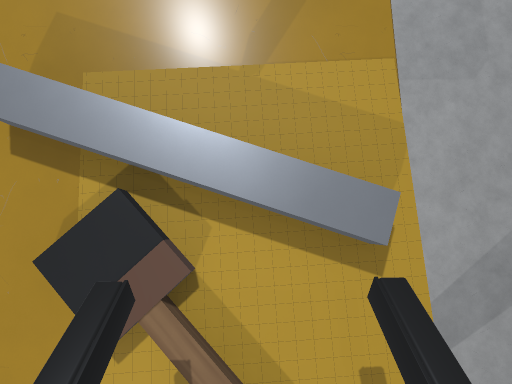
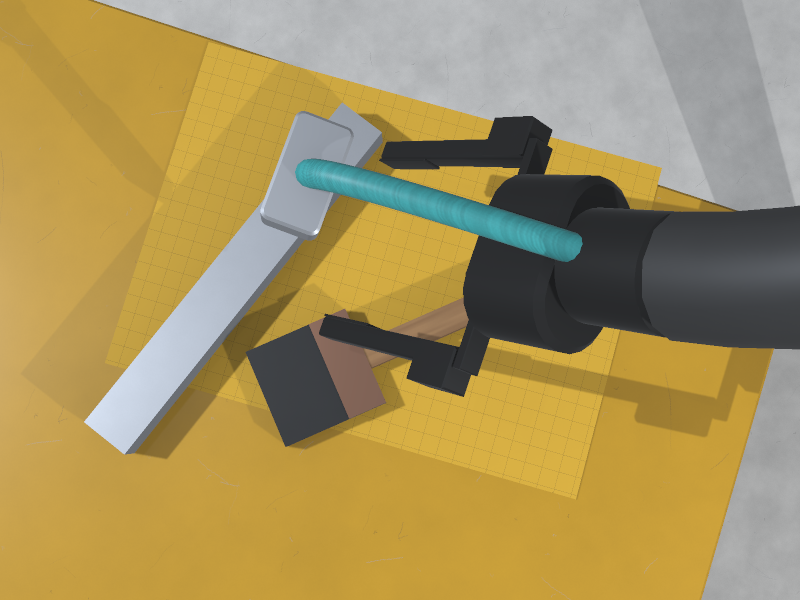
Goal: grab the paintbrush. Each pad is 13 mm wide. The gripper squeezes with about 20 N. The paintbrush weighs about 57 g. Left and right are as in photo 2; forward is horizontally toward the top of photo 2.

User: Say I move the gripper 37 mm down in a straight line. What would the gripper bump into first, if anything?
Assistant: Nothing
